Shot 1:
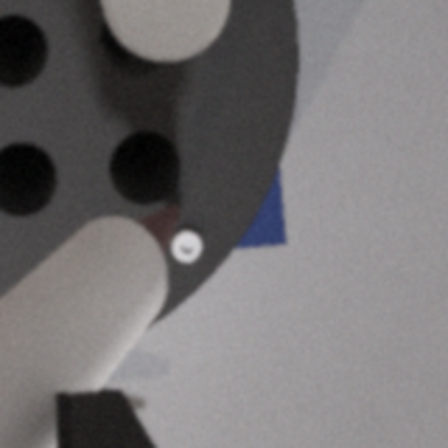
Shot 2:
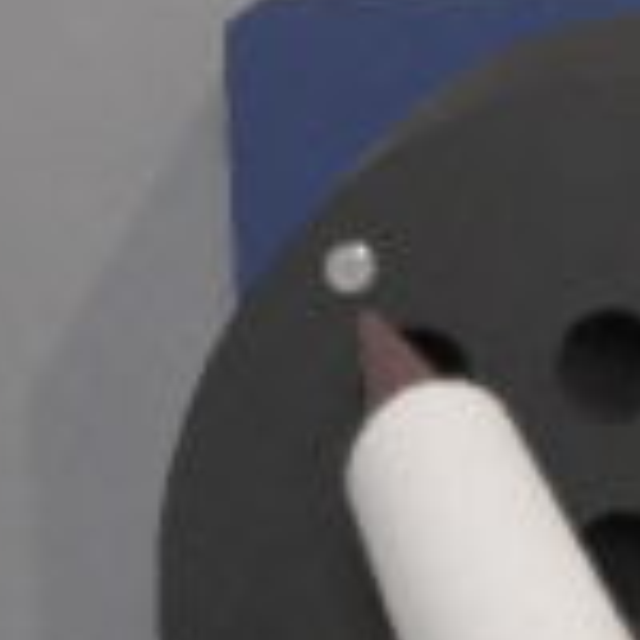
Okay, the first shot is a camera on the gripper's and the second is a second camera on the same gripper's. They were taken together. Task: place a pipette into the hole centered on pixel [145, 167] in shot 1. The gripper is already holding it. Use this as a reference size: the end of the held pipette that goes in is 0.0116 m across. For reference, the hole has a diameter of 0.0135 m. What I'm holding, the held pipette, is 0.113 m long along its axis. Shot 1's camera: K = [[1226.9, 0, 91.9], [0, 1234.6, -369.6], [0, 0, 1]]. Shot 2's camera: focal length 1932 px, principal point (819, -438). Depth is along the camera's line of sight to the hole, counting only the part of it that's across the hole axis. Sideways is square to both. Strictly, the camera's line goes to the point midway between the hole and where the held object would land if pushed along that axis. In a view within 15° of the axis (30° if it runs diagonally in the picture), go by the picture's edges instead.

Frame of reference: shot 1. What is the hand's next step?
Swing the pipette's rear end 17.7 degrees to the right and 11.4 degrees away from the viewer, pivoting on its tip. Move the pipette 3.2 mm to the left and 8.8 mm toward the viewer. Then guide it straight in.
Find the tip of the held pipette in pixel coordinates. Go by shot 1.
(174, 211)
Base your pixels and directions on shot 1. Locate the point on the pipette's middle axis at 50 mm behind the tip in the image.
(93, 297)
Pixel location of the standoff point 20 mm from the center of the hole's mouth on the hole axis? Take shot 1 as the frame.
(155, 208)
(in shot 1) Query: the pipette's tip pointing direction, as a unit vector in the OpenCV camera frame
[0.30, 0.19, 0.93]
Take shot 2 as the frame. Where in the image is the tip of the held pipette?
(368, 319)
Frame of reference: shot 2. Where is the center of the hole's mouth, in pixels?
(414, 383)
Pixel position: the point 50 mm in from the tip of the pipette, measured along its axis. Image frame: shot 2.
(458, 521)
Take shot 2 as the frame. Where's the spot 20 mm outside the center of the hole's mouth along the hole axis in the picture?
(383, 446)
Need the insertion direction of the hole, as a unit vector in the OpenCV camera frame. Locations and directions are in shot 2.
[-0.04, 0.09, 0.99]
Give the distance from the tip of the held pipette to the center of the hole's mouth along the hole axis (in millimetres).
0.6 mm
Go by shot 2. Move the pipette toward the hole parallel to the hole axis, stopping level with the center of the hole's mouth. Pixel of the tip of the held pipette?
(369, 317)
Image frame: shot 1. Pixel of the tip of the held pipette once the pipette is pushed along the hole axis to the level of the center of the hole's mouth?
(174, 210)
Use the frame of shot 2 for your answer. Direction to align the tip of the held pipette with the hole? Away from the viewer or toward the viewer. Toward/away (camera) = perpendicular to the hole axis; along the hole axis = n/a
Away
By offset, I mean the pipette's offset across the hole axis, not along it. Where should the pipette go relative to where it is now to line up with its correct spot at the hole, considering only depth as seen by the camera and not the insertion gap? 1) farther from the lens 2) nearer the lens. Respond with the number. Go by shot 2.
1
